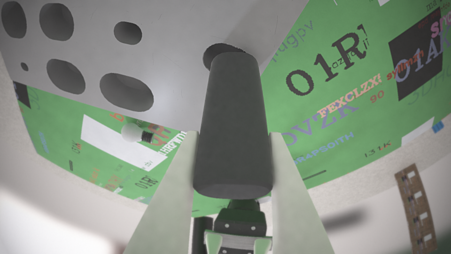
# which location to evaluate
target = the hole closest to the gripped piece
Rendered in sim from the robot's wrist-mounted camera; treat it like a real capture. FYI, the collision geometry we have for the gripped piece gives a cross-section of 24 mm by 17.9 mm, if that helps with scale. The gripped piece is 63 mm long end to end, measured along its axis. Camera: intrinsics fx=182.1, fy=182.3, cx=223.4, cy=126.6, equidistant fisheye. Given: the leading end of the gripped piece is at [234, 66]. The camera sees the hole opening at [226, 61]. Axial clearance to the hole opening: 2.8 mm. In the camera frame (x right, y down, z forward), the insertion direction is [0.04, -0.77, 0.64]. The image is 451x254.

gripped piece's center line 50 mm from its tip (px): [233, 154]
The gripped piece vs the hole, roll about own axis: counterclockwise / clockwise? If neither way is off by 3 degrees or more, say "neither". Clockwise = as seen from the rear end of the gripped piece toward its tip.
counterclockwise
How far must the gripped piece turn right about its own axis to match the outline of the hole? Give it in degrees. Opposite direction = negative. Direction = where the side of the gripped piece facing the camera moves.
23.3
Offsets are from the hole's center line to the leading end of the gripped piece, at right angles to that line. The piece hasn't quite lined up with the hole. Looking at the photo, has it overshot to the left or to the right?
It has overshot to the right.
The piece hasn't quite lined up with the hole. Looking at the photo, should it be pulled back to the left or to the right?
It should be pulled back to the left.
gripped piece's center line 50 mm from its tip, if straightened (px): [235, 150]
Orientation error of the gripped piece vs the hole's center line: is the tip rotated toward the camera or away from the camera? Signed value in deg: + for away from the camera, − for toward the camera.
-2.8
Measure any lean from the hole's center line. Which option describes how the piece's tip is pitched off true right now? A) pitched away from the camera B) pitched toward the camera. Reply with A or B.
B
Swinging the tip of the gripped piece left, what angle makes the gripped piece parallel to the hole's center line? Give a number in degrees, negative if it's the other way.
0.6
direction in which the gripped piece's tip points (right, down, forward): [0.05, -0.80, 0.60]
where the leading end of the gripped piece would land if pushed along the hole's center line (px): [234, 63]
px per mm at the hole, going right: 1.9
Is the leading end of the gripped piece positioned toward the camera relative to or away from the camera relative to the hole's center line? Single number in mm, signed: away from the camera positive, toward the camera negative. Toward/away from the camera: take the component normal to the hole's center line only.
1
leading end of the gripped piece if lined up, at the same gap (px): [226, 64]
